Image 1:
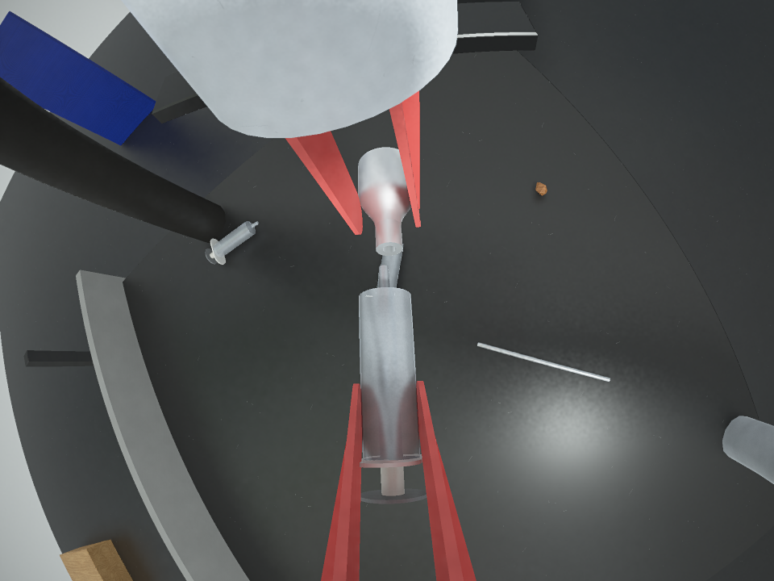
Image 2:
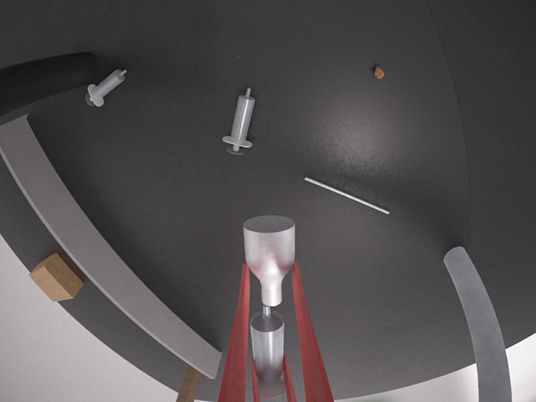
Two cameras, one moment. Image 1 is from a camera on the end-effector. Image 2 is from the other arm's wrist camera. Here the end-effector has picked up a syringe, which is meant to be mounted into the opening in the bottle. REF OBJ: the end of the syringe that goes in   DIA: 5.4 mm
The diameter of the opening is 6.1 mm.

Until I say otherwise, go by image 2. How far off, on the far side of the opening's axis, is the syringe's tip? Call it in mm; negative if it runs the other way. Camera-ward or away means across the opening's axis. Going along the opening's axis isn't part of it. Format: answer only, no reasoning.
4.0
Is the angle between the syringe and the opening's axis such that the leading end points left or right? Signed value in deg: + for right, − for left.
0.6
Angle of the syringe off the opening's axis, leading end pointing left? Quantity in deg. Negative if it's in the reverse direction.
-0.6
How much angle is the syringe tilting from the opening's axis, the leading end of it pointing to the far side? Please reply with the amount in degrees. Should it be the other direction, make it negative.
-2.5
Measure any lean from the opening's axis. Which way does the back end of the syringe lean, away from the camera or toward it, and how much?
Away from the camera, 2.5 degrees.
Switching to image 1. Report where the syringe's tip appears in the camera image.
(383, 267)
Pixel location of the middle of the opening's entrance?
(389, 249)
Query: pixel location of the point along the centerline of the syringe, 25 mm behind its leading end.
(385, 319)
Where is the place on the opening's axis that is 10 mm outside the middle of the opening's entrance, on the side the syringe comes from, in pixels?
(390, 268)
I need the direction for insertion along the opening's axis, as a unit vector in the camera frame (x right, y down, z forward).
[-0.04, -0.91, 0.41]
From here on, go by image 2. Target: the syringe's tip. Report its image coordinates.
(266, 304)
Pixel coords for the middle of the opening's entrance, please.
(271, 300)
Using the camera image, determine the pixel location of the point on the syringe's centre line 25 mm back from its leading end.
(267, 330)
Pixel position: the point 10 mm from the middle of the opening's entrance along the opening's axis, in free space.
(272, 312)
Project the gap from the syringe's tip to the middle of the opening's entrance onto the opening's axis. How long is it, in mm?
6.7 mm
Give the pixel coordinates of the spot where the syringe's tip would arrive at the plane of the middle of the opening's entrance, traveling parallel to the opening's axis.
(265, 296)
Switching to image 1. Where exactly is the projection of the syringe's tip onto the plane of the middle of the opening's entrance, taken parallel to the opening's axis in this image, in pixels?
(382, 254)
